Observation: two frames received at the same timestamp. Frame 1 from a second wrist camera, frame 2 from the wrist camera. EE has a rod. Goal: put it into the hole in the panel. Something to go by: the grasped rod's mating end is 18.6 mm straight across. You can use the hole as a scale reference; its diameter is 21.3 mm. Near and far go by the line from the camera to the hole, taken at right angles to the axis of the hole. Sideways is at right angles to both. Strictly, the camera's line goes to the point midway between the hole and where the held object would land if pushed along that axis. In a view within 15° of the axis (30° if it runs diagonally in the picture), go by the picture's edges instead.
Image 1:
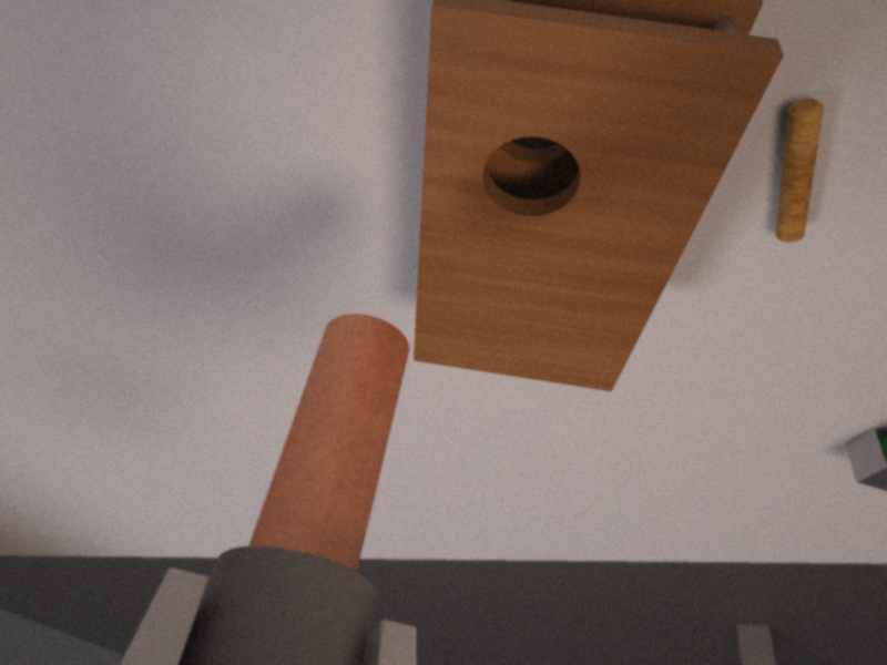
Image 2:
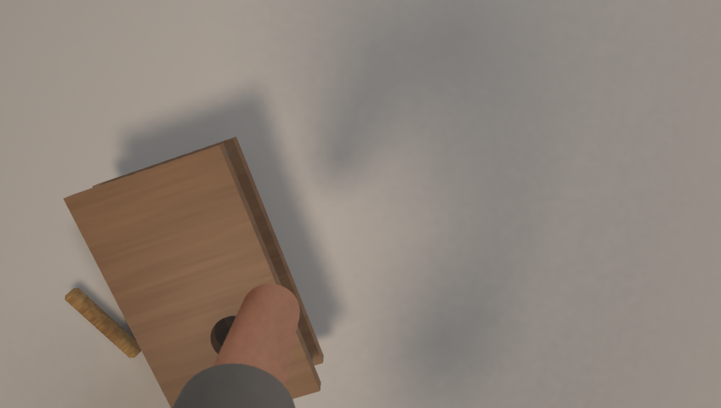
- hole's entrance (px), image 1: [531, 178]
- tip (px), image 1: [367, 342]
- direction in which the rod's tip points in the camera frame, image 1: [0.15, -0.77, 0.62]
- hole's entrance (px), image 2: [236, 339]
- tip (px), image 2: [271, 310]
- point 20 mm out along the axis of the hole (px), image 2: [224, 367]
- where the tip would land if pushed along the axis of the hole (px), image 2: [285, 269]
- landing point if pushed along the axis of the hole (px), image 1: [397, 234]
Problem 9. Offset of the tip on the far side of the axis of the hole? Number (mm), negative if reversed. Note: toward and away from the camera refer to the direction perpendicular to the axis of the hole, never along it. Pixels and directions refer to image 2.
-36
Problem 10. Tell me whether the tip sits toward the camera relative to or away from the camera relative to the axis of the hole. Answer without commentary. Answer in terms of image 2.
toward
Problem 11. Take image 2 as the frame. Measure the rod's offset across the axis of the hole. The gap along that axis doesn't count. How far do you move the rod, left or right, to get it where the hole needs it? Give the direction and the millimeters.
7 mm left
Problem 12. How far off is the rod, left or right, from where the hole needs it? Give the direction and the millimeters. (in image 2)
7 mm right
